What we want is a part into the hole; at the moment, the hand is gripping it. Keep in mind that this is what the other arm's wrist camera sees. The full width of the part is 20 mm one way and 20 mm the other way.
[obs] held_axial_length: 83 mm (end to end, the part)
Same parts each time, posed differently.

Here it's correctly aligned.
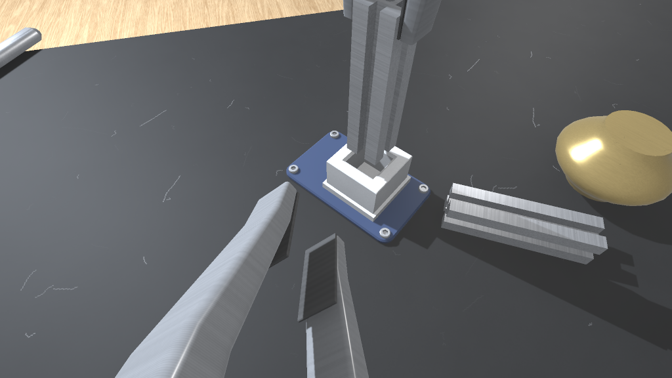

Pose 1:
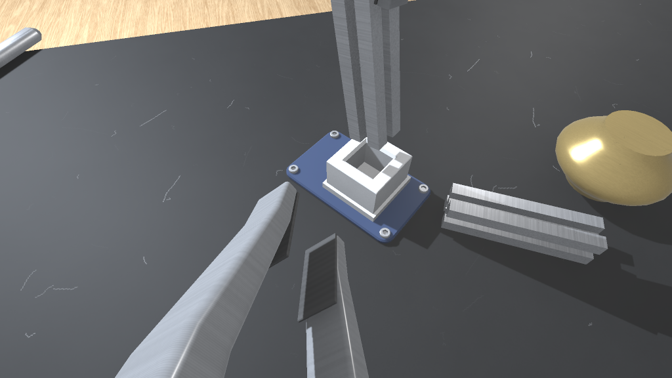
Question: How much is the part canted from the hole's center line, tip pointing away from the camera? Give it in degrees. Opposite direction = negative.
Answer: -6
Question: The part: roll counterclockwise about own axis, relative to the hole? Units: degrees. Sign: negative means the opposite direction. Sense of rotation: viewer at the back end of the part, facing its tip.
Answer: 0
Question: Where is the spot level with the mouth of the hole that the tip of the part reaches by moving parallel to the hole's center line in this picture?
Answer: (372, 155)

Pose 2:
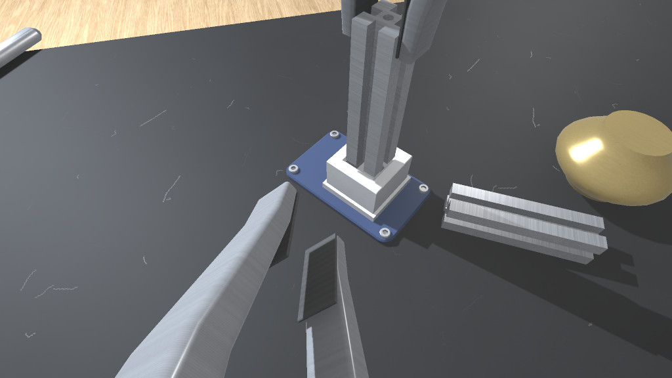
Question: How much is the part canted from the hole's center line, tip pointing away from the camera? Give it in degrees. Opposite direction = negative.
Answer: 0
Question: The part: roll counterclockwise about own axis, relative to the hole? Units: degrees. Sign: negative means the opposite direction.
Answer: 0
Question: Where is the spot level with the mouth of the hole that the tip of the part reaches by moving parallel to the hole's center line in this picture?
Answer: (369, 164)

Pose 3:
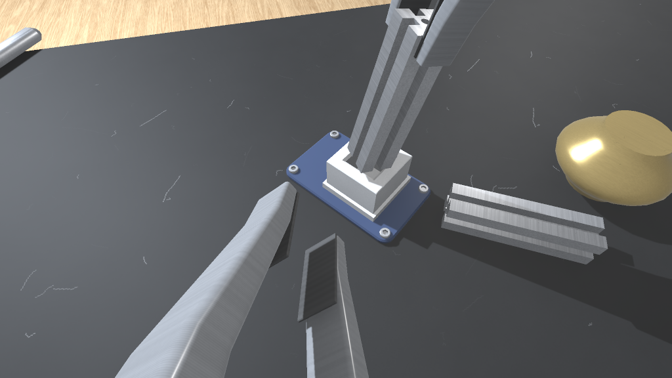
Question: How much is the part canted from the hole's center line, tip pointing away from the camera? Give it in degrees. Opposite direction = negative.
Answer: -4
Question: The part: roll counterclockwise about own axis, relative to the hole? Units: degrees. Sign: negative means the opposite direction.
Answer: -28
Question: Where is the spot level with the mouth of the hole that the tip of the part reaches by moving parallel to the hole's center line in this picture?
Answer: (368, 160)
